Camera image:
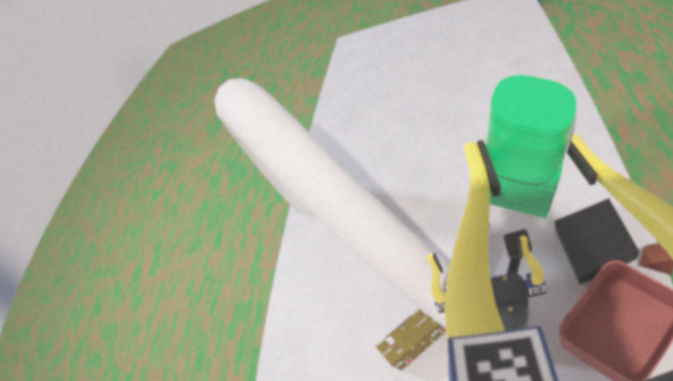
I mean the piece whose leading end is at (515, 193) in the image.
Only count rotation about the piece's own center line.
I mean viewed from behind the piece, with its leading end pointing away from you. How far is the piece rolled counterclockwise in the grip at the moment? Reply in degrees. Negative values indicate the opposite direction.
-24.7

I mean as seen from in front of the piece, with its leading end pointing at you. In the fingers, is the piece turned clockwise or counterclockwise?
Counterclockwise

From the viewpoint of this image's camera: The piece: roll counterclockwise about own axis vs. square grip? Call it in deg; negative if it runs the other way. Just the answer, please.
-24.7

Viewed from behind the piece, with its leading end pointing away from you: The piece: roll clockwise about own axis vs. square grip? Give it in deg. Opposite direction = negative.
24.7
